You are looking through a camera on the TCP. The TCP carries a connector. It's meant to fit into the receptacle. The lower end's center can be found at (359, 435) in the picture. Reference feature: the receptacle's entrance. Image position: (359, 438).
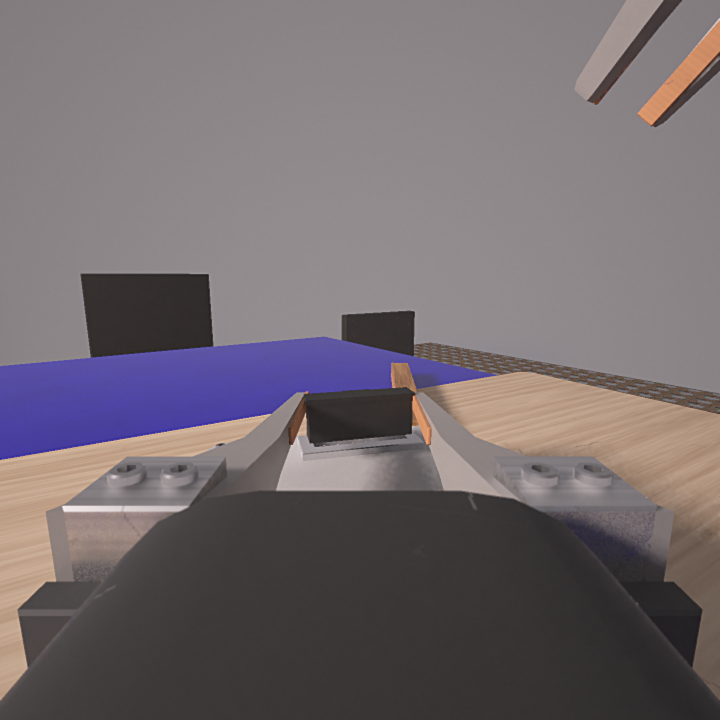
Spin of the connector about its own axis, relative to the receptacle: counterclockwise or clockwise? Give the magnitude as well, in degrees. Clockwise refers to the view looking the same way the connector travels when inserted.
0.0°
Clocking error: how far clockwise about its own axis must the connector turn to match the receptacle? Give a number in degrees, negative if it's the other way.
0.0
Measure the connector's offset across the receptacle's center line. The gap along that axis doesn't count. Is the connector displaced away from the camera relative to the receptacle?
No
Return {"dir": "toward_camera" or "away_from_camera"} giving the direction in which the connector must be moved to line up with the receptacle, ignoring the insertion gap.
{"dir": "away_from_camera"}
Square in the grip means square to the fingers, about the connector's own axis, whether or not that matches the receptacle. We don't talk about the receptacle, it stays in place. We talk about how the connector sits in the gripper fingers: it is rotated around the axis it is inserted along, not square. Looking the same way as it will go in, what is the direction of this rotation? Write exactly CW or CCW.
CCW
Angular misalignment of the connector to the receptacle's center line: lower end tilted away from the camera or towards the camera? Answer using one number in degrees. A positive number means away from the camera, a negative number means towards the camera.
-0.2
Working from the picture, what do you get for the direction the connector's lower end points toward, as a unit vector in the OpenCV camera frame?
[0.00, 0.98, 0.19]
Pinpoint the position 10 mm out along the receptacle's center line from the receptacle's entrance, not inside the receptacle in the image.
(359, 415)
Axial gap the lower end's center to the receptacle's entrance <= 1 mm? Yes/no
No
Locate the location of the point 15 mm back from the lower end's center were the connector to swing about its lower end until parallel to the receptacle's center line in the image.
(359, 396)
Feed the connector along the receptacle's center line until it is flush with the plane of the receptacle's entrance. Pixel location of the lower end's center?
(359, 454)
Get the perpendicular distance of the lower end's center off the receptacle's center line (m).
0.0160 m
